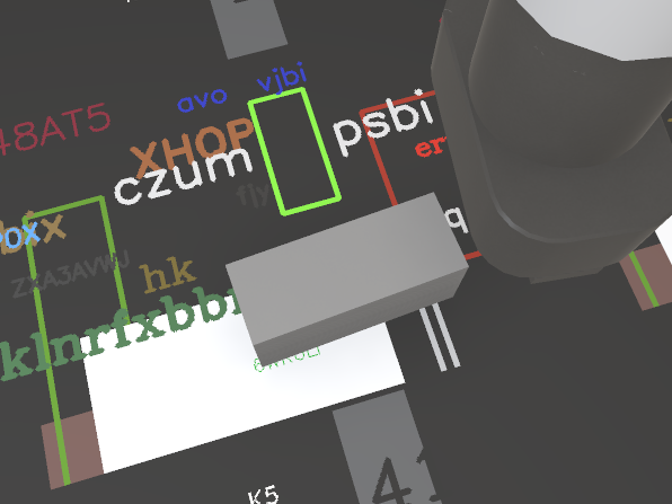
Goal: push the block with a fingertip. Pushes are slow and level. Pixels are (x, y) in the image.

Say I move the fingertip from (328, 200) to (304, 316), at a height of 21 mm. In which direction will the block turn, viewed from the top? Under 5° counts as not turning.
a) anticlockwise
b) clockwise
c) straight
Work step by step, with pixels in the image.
In the image, it goes mostly down.
The center of mass is at (345, 281).
The push's line passes left of the center of mass.
Pushing down, left of the center of mass, turns it counterclockwise.
Answer: a
